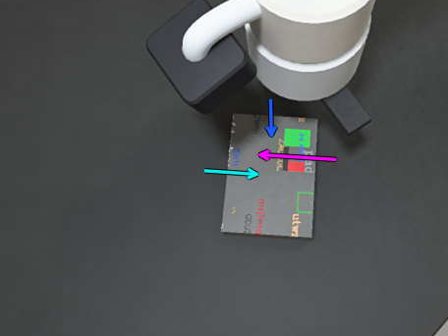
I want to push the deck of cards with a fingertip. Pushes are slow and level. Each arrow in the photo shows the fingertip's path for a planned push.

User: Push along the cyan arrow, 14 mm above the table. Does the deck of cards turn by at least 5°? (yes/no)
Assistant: no
